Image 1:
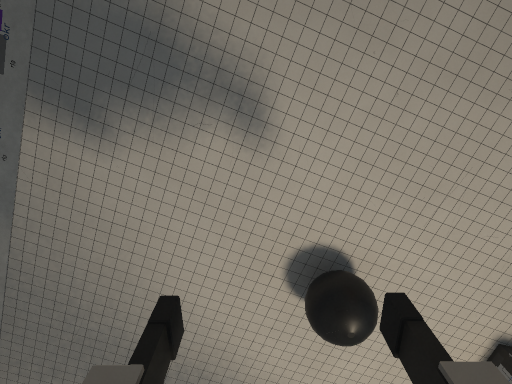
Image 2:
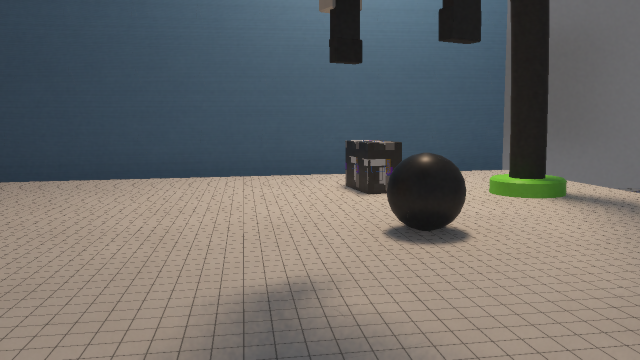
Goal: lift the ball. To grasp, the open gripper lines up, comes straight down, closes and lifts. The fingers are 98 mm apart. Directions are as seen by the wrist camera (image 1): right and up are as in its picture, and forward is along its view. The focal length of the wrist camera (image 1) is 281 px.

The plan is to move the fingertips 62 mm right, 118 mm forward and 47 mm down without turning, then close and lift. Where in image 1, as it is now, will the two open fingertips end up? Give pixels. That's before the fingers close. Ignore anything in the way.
[283, 309] and [391, 308]

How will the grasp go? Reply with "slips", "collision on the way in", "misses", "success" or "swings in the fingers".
success

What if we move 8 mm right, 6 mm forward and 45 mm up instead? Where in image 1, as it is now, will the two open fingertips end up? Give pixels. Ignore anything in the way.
[200, 221] and [391, 218]

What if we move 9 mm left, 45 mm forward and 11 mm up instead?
[186, 267] and [336, 264]

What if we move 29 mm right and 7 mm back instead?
[241, 320] and [451, 318]

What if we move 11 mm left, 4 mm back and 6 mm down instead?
[156, 329] and [361, 327]

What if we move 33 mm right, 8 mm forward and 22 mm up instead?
[248, 265] and [437, 262]

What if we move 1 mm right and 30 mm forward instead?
[197, 292] and [361, 290]

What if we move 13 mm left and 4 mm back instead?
[152, 317] and [358, 315]

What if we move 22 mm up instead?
[182, 268] and [381, 265]
